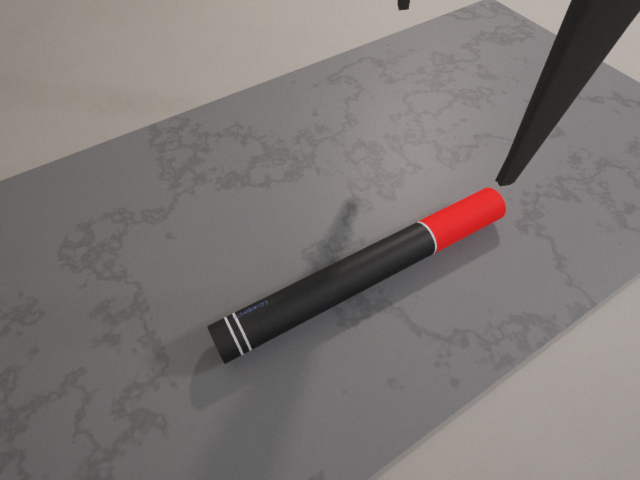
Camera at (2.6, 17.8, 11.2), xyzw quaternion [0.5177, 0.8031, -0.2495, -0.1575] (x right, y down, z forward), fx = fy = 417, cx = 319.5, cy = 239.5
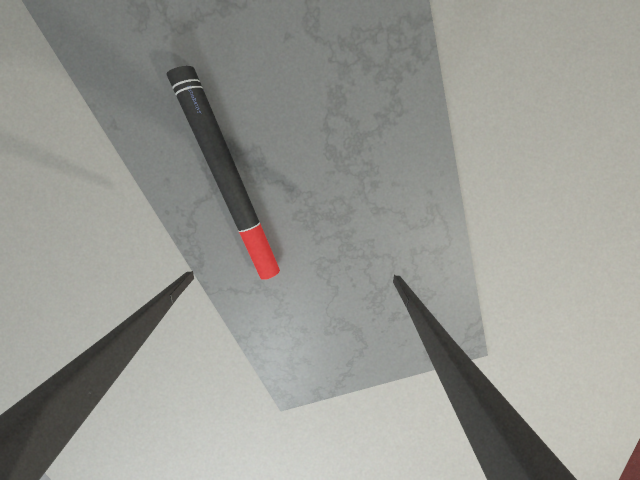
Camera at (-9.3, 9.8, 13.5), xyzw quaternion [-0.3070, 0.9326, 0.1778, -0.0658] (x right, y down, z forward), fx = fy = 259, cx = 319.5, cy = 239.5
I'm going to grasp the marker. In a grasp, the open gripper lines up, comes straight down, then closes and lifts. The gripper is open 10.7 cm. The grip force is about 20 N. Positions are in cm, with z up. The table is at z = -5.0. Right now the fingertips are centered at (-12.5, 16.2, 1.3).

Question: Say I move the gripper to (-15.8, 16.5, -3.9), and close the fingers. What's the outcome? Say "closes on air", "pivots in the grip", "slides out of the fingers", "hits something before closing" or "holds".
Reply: hits something before closing
